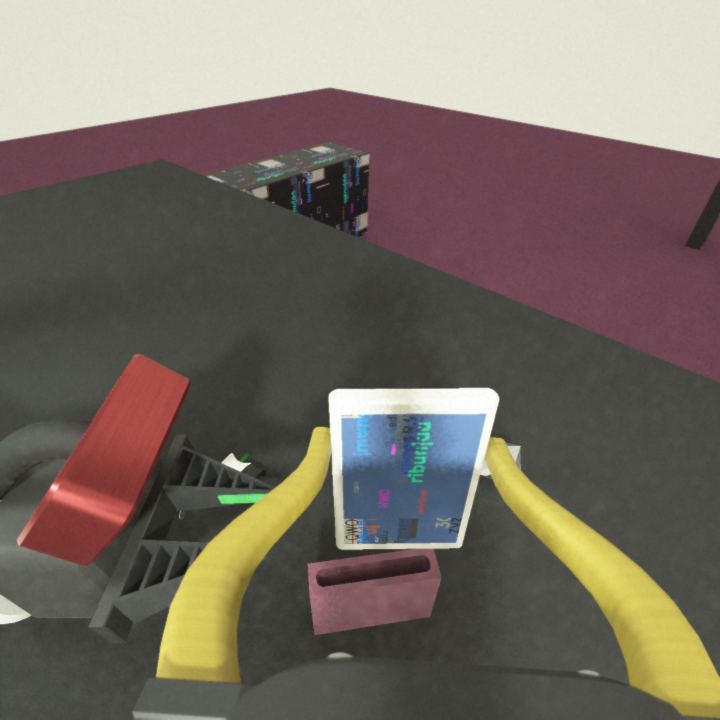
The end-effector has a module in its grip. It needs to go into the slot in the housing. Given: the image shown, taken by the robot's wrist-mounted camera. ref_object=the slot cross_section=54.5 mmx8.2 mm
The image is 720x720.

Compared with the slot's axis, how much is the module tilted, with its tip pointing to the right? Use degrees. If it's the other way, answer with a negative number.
1
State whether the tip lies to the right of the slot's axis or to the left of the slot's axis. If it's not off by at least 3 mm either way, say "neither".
right
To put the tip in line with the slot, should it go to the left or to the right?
left
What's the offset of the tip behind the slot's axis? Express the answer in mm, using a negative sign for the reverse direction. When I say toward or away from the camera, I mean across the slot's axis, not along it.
0
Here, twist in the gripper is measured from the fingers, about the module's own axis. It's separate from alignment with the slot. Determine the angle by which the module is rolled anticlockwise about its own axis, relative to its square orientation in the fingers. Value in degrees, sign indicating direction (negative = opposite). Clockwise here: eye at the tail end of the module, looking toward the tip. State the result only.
4
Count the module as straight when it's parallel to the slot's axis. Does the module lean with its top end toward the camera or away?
away
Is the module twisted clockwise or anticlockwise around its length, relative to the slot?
clockwise
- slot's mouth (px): [374, 570]
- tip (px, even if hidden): [398, 542]
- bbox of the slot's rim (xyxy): [316, 555, 430, 586]
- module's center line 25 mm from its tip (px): [402, 506]
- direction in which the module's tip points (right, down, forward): [-0.01, 0.80, 0.60]
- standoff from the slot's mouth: 30 mm
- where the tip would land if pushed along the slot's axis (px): [394, 574]
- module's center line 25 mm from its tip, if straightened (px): [403, 509]
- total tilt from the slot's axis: 3°
